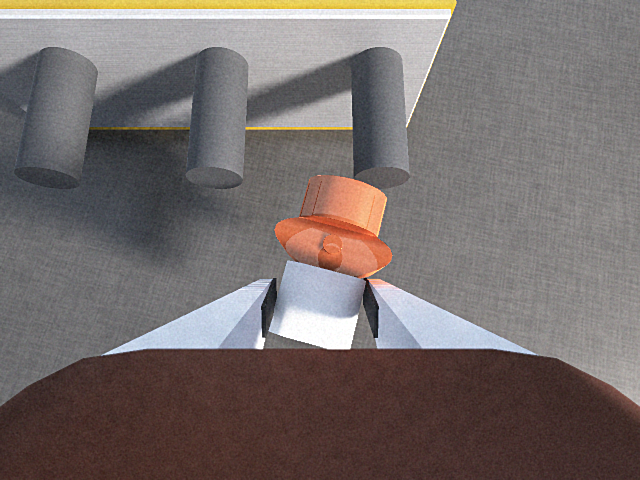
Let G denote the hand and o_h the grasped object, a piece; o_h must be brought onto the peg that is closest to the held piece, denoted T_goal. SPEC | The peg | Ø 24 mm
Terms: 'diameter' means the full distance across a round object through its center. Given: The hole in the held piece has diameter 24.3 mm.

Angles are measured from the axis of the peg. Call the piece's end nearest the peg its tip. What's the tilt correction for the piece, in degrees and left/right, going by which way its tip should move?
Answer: 15° left
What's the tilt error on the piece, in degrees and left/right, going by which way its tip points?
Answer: 15° right
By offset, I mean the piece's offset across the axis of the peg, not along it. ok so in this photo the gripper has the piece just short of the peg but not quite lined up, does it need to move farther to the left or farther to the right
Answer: farther to the right
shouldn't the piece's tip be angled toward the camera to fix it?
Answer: no
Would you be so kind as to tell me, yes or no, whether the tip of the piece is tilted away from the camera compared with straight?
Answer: No
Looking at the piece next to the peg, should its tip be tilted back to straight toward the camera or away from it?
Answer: Its tip should be tilted back away from the camera.
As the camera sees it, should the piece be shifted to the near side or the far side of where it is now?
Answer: the far side
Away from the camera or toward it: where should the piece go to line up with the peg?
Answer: Away from it
